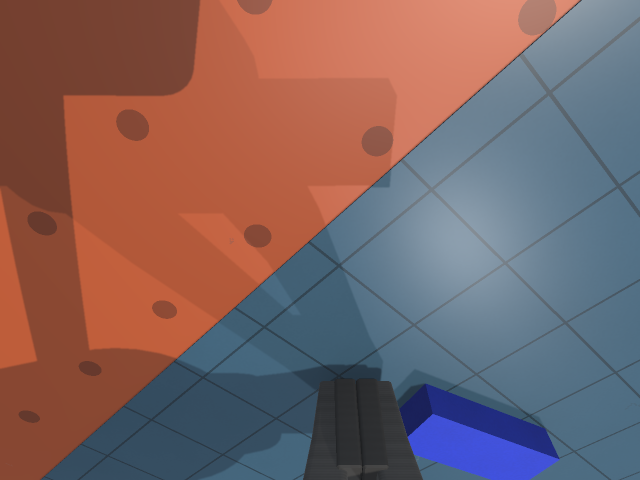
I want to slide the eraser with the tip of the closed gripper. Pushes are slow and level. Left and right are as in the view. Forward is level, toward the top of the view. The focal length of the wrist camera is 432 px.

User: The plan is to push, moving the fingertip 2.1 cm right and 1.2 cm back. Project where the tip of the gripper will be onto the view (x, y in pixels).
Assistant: [416, 419]

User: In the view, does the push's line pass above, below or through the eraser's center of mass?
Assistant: Through it

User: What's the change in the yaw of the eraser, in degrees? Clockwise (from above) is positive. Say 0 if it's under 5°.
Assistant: 0
